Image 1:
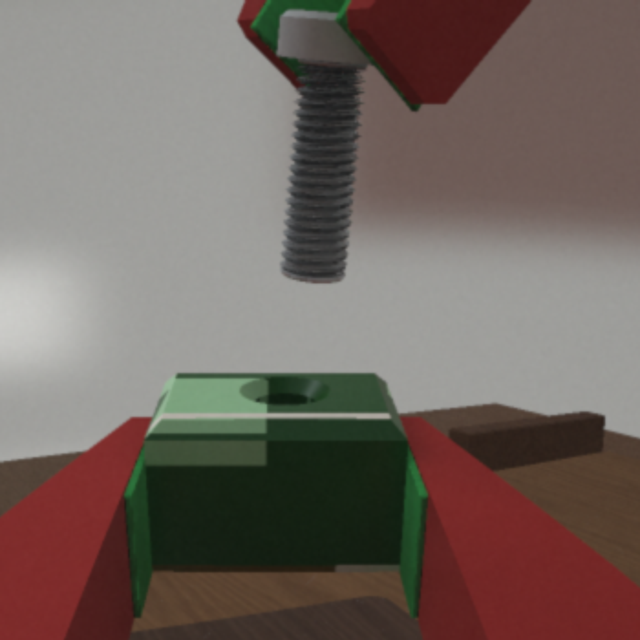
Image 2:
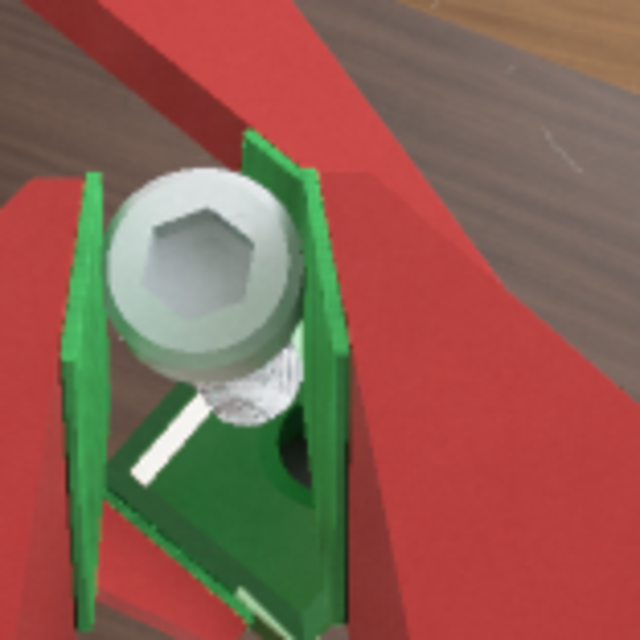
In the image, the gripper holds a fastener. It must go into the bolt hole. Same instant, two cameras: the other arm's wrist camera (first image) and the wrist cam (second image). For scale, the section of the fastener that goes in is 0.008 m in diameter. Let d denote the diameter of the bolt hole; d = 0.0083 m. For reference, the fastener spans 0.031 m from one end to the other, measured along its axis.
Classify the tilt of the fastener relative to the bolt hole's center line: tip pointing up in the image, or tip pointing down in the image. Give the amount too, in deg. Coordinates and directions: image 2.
0°
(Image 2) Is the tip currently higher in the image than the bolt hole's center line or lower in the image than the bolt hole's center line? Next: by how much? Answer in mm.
Higher, 1.7 mm
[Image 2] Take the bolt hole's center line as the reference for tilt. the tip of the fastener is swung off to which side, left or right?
right
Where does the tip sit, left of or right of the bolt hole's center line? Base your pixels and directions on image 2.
Left
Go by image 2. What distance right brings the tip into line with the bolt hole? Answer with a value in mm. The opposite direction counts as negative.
6.8
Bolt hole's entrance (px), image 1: (285, 390)
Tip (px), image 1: (312, 274)
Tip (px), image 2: (248, 373)
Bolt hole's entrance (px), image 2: (328, 438)
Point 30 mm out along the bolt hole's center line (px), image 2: (353, 353)
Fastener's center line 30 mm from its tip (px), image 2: (198, 265)
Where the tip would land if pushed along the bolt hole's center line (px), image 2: (245, 418)
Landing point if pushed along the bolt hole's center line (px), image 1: (310, 406)
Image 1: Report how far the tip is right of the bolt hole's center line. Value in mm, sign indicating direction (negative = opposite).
3.3
